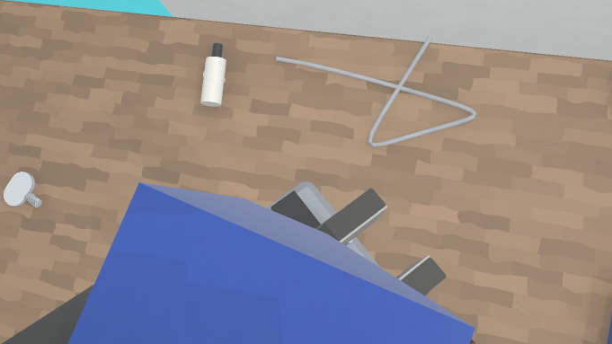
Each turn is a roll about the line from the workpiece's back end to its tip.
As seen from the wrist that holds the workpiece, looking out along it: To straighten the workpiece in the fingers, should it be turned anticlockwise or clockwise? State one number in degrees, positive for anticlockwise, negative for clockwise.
18
